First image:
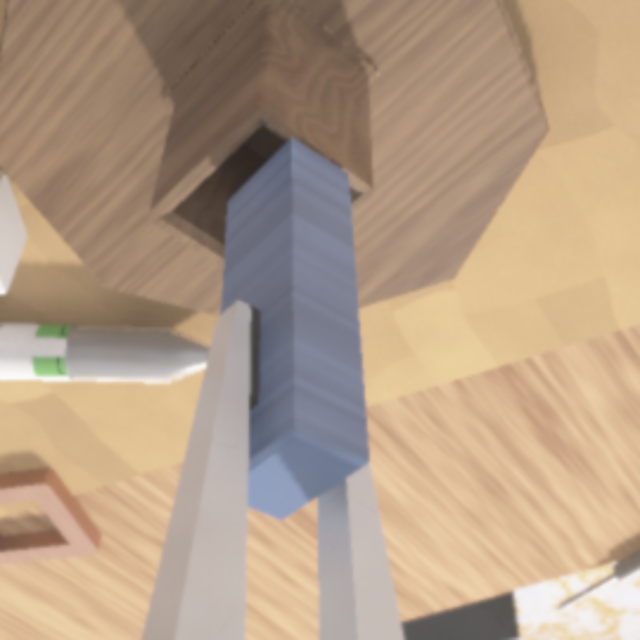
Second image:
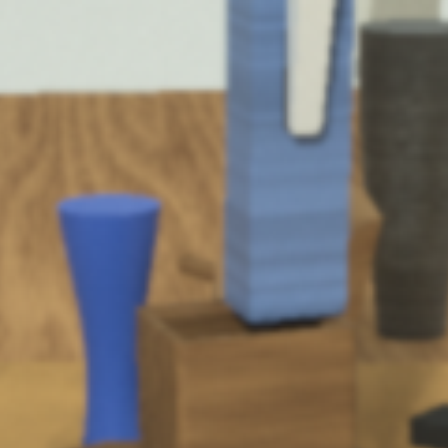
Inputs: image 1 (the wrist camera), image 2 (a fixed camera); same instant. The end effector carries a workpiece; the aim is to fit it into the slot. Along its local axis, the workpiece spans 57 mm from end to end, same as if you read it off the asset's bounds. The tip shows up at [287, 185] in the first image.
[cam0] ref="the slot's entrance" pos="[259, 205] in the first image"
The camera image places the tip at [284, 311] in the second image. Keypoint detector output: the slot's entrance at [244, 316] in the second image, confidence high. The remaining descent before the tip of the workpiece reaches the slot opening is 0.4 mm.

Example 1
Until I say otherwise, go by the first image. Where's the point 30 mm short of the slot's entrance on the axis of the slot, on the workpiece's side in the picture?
[245, 335]

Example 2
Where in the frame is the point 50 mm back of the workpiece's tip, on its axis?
[288, 436]

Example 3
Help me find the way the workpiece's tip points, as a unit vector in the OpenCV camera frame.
[0.00, -0.69, 0.72]

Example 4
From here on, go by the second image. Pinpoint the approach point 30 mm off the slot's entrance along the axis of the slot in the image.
[242, 137]

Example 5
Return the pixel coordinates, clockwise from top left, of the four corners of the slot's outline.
[156, 309], [295, 297], [334, 323], [190, 336]

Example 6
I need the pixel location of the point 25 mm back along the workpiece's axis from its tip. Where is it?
[287, 165]

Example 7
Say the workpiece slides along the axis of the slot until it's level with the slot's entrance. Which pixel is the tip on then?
[284, 313]

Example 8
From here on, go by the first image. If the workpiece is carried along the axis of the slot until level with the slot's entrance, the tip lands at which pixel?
[287, 183]

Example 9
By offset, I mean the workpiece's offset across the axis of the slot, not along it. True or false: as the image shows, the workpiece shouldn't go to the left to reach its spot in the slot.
False

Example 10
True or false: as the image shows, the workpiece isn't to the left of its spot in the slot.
True

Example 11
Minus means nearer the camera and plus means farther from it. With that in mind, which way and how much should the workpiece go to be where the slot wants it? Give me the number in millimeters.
+5.4 mm

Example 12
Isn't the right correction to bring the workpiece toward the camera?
No

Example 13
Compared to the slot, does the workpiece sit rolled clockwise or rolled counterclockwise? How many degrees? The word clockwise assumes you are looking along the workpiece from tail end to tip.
Counterclockwise, 2.5°

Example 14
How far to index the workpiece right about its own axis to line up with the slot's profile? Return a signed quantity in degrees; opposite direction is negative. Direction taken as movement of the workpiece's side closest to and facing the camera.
2.5

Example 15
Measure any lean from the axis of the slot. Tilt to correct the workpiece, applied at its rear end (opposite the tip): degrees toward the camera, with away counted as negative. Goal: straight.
1.8°

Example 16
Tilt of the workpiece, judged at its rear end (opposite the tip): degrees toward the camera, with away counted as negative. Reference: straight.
-1.8°

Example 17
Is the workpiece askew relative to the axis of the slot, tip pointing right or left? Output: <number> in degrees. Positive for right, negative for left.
-2.7

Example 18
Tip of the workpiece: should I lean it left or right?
Right.
